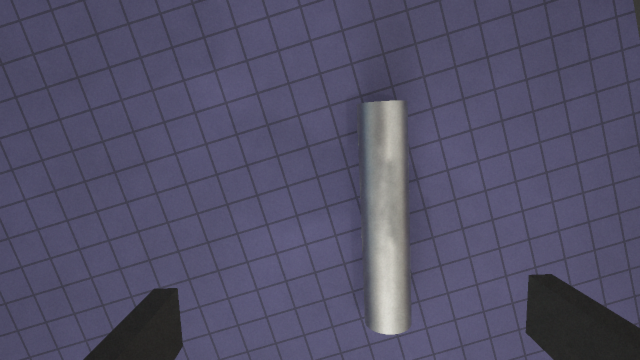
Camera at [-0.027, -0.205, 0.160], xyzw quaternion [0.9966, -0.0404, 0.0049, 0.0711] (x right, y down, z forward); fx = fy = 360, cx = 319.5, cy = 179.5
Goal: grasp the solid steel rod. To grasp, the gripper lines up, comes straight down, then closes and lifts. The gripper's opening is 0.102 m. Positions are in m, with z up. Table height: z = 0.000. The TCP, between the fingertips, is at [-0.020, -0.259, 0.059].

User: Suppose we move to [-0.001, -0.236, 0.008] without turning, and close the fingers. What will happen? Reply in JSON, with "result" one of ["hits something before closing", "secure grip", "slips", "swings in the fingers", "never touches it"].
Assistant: {"result": "secure grip"}

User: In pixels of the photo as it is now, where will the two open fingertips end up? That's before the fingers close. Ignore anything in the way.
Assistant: [262, 199] and [499, 190]

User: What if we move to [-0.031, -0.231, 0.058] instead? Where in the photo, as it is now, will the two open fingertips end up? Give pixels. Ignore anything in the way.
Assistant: [128, 223] and [483, 211]

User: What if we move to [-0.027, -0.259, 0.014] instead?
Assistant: [202, 261] and [445, 252]
